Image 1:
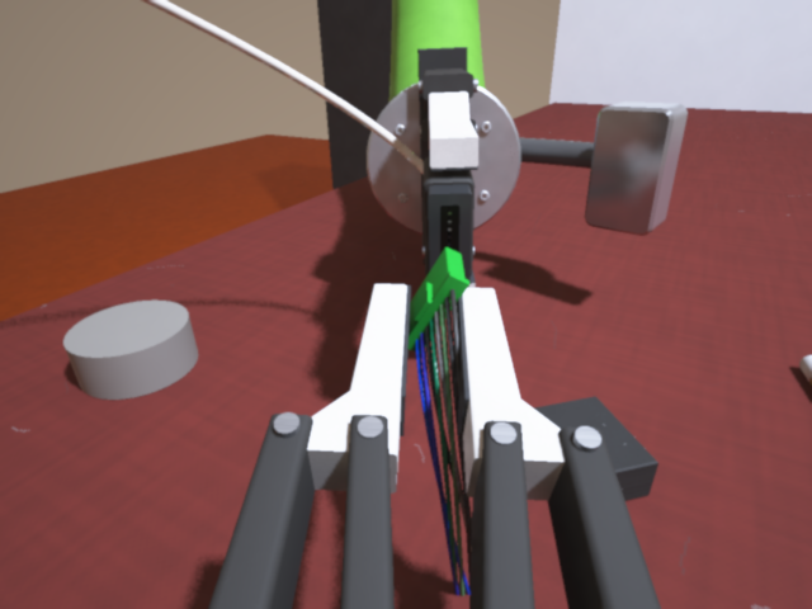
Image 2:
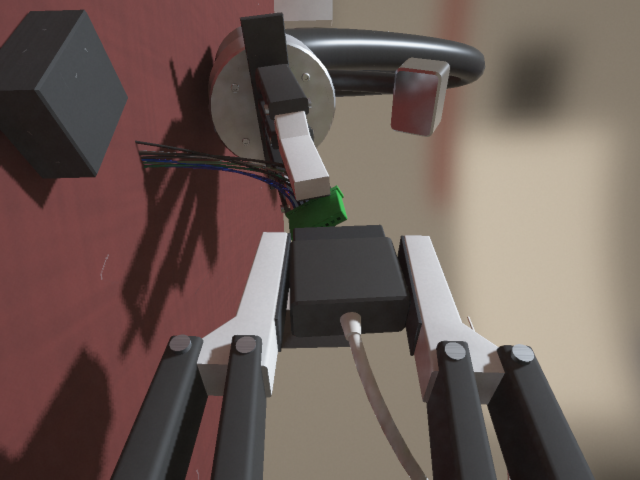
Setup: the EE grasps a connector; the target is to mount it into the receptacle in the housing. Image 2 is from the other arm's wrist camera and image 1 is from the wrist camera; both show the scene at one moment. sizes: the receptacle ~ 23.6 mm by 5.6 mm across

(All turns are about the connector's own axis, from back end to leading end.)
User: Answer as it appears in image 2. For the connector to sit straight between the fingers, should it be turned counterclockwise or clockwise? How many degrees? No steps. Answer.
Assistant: Clockwise, 26°
